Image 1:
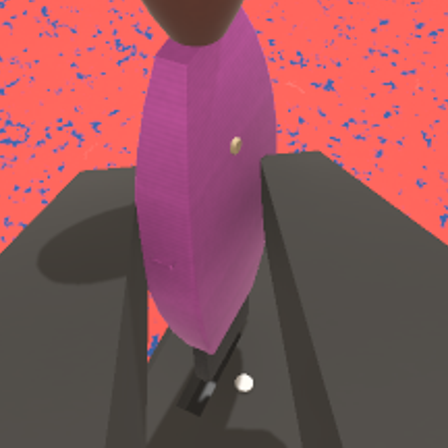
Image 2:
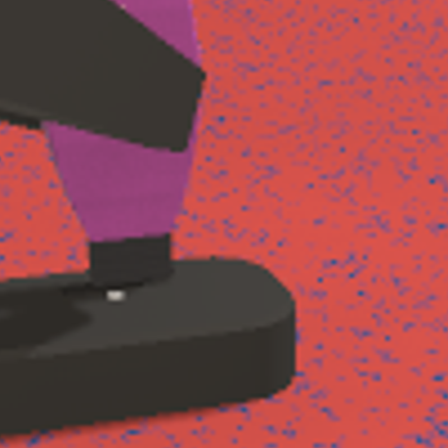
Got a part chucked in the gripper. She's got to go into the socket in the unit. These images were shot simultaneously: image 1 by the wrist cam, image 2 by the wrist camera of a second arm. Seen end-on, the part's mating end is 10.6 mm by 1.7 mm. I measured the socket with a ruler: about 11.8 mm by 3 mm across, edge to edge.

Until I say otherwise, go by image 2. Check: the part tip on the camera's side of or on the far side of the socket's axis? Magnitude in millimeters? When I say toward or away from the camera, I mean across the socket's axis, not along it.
far side, 0.5 mm
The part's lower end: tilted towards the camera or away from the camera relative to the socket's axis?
towards
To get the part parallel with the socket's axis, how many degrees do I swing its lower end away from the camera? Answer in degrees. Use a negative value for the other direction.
7
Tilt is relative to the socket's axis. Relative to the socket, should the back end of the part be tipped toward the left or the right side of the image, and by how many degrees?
Toward the right side, 2 degrees
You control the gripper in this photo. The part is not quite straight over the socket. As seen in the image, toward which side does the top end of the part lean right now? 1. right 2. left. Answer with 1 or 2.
2
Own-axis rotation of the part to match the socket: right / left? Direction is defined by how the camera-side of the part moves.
right
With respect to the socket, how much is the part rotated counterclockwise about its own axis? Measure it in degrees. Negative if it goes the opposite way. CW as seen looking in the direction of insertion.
-2
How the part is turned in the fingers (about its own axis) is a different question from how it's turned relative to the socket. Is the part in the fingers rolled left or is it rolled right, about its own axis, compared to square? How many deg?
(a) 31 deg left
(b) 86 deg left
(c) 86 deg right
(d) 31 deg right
a
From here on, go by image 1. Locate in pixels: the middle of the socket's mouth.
[210, 368]
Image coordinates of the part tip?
[223, 345]
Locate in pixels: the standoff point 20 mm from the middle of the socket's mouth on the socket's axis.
[223, 264]
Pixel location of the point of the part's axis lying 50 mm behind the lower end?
[196, 10]
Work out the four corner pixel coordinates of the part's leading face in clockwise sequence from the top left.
[235, 310], [248, 315], [210, 382], [197, 377]
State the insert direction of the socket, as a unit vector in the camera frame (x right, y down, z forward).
[-0.06, 0.75, 0.66]
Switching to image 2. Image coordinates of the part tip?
[132, 280]
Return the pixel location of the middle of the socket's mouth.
[107, 285]
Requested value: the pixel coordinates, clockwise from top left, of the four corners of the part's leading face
[92, 283], [169, 274], [172, 277], [94, 286]
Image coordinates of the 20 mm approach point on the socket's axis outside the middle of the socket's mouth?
[101, 134]
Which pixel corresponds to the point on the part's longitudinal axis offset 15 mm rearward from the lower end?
[124, 165]
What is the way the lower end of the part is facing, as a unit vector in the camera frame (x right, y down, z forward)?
[0.04, 0.96, 0.28]
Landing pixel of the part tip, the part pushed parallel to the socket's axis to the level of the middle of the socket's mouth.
[132, 282]
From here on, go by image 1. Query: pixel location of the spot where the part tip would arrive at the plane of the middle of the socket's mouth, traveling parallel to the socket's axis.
[223, 347]
